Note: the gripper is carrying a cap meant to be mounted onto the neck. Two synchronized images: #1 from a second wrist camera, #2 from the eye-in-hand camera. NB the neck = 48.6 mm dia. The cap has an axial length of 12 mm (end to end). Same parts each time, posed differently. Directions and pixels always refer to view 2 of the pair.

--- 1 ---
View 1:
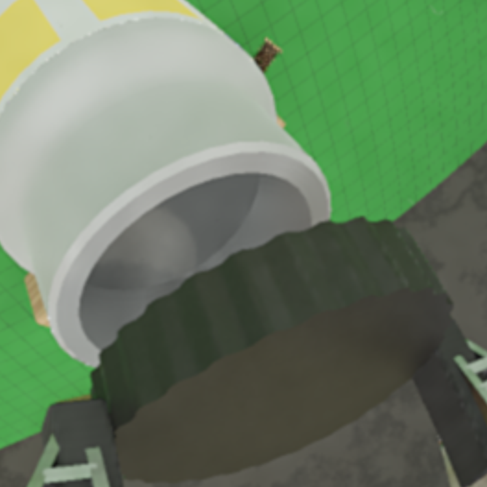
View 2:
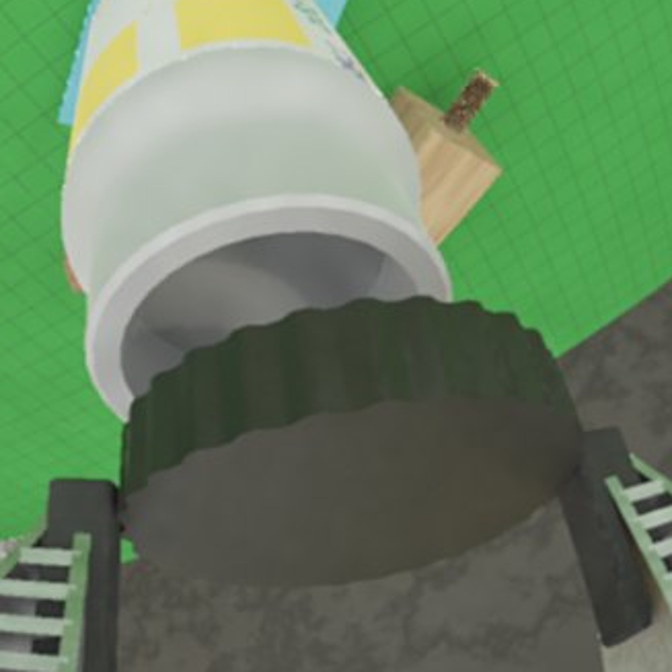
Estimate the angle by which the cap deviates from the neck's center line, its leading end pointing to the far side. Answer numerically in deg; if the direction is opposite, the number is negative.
-6
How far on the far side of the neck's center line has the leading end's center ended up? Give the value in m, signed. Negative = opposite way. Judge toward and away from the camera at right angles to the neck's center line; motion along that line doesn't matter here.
0.006
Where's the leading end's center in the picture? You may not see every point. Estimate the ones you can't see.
(344, 435)
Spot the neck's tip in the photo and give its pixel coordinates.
(276, 354)
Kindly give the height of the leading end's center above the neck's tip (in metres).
0.011

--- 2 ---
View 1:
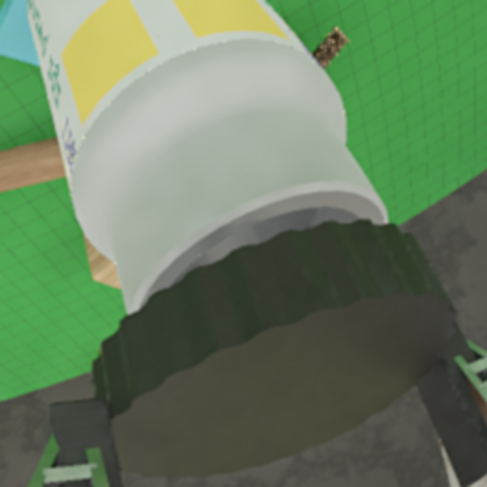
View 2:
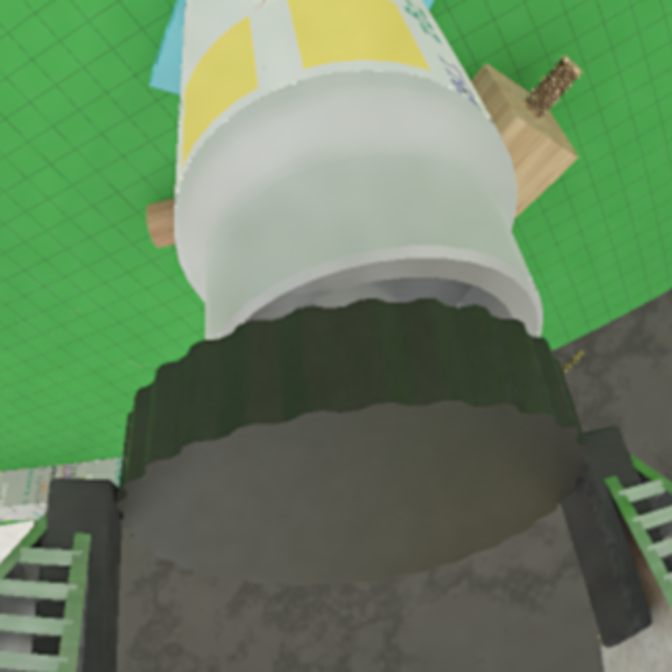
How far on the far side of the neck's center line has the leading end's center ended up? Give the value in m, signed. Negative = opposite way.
-0.006
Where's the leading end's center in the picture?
(347, 435)
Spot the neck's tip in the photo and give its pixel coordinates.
(379, 371)
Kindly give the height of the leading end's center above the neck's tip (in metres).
0.013

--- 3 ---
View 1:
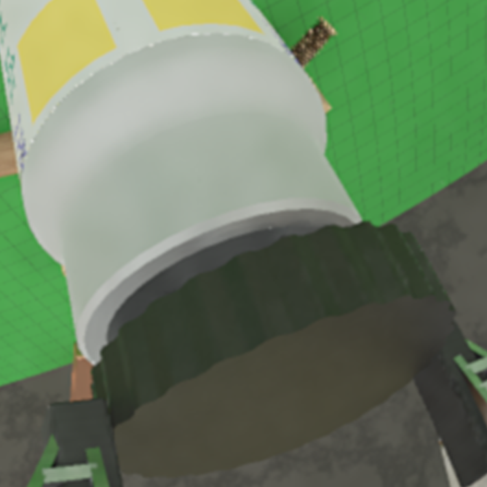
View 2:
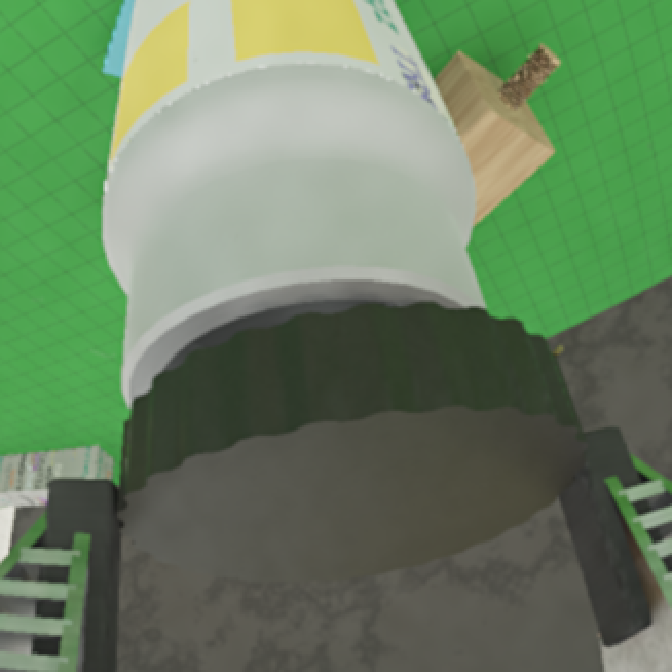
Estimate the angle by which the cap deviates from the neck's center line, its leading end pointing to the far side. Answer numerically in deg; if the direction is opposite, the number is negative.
0
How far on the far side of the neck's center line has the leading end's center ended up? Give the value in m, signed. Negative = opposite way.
0.000
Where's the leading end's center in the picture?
(345, 434)
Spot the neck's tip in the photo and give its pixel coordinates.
(312, 394)
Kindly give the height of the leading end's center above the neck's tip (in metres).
0.007

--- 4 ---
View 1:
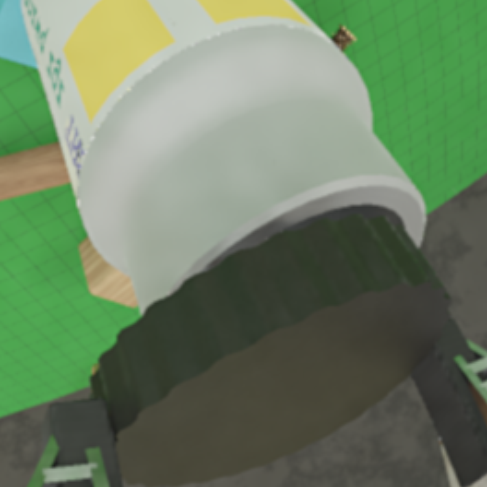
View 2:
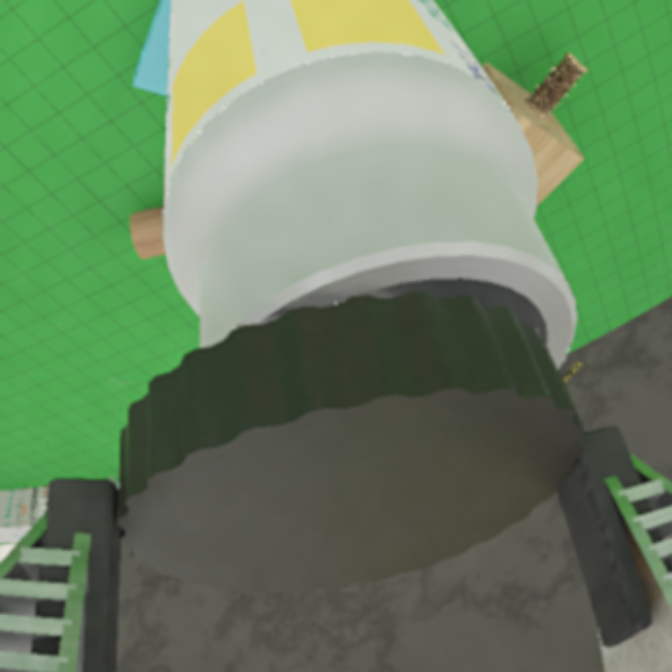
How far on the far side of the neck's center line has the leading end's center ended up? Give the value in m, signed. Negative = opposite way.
0.001
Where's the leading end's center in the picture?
(342, 436)
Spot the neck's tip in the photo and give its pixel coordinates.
(397, 386)
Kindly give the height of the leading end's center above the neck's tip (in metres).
0.004

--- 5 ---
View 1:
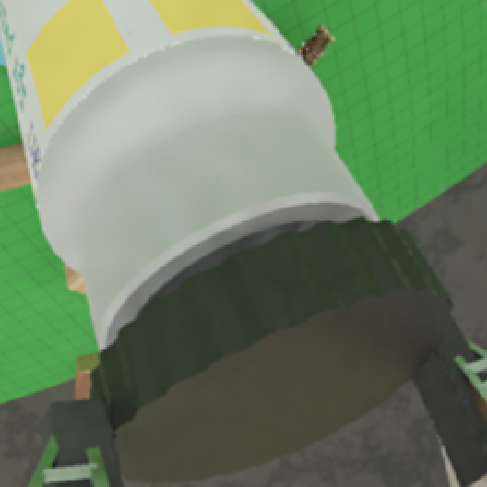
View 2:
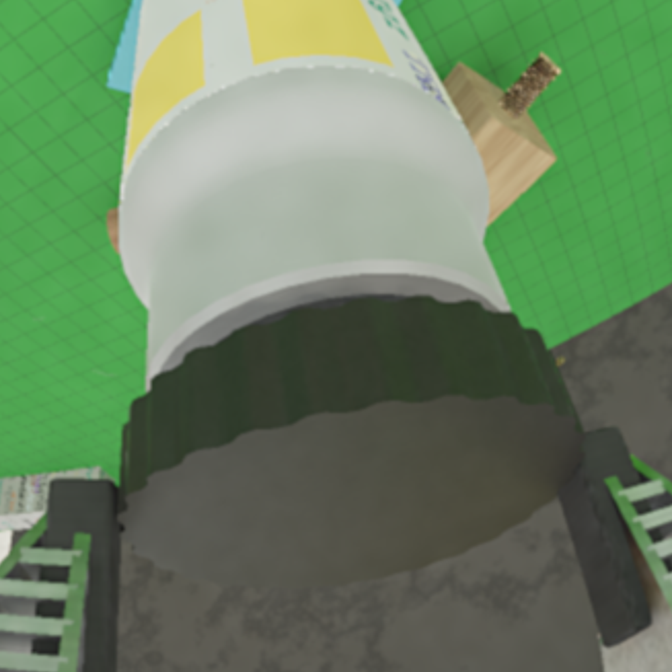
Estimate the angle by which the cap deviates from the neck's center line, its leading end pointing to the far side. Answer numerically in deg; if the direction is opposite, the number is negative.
0
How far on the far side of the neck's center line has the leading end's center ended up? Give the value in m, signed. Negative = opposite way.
0.000
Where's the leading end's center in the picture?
(344, 435)
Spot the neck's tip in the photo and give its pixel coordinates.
(336, 394)
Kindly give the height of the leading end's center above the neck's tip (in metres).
0.006

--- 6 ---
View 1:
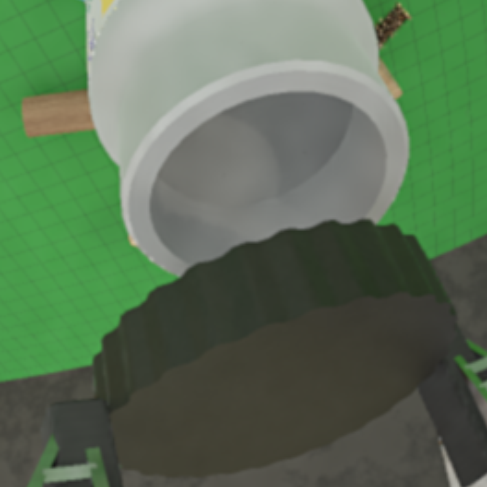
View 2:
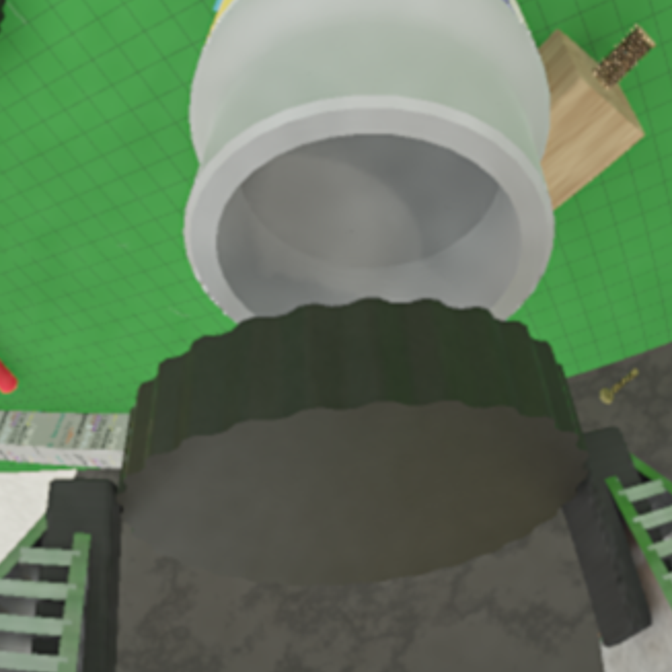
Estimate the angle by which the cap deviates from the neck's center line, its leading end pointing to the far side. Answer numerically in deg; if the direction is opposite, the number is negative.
-1
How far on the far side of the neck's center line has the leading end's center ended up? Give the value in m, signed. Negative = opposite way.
0.012
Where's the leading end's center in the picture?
(349, 435)
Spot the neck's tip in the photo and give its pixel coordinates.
(368, 259)
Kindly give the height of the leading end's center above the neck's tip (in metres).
0.019
